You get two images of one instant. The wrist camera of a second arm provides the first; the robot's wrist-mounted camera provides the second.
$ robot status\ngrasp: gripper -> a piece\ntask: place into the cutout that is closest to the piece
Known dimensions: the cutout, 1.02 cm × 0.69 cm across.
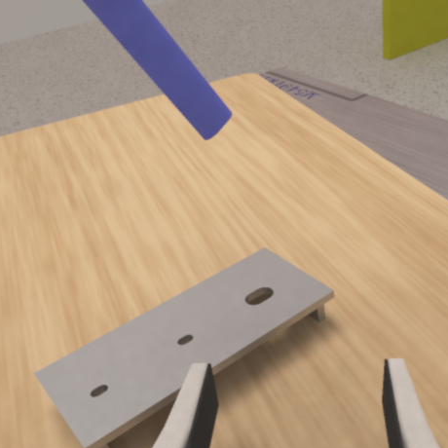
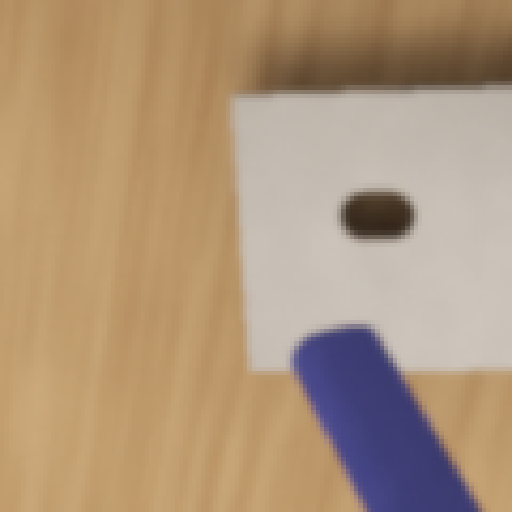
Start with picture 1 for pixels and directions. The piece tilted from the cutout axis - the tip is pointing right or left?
right
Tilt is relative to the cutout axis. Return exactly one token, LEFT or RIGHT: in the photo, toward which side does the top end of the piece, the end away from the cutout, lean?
LEFT
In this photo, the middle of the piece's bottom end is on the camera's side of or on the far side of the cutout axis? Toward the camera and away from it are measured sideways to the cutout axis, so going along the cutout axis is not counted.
camera's side
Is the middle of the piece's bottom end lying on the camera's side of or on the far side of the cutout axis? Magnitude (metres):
camera's side, 0.001 m
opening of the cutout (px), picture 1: (259,295)
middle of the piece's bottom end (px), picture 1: (218,126)
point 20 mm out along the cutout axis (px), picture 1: (247,244)
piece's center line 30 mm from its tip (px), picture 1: (122,11)
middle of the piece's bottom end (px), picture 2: (335,351)
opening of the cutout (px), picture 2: (377,216)
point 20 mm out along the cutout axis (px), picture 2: (361,260)
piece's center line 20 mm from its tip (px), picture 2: (399,468)
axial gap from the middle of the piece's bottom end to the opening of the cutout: 0.055 m
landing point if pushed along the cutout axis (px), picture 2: (384,208)
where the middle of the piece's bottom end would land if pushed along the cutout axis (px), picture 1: (258,298)
